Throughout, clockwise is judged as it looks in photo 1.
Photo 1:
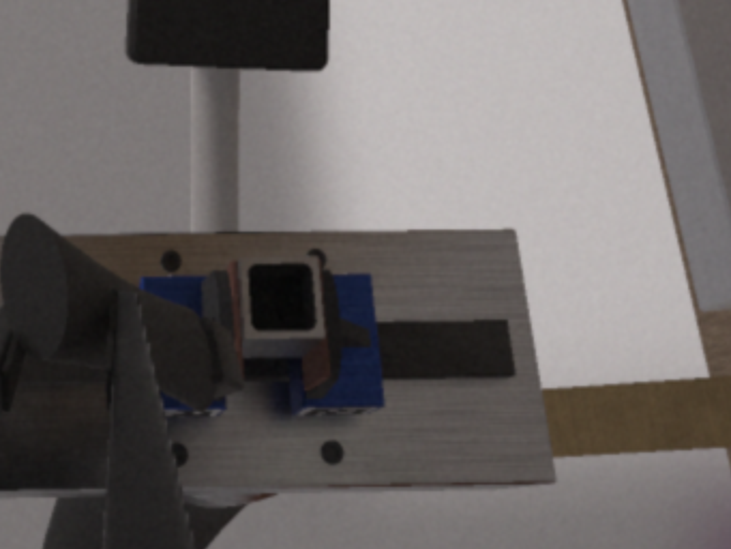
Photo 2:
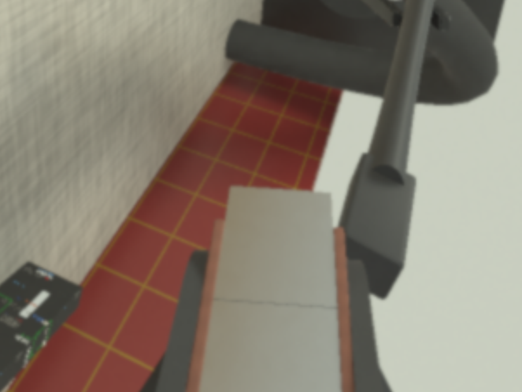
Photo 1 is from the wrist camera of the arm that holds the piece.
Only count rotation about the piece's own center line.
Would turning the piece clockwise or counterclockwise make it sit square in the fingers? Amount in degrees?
11° clockwise

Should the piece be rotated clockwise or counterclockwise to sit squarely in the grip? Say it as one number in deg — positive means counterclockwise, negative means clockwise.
-11
